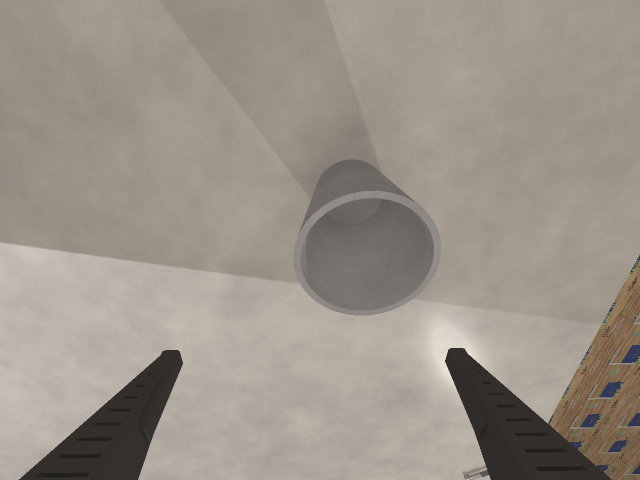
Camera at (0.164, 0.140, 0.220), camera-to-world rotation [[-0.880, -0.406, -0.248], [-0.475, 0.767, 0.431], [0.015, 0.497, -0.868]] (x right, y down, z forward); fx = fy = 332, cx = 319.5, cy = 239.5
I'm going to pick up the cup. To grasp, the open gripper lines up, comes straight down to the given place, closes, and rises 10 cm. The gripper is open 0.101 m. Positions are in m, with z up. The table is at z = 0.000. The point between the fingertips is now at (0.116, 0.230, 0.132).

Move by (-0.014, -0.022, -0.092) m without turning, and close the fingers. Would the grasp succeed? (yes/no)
yes

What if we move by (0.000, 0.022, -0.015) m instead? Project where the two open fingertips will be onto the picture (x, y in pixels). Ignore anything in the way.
(179, 359) and (404, 357)

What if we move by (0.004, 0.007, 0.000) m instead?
(165, 363) and (426, 361)
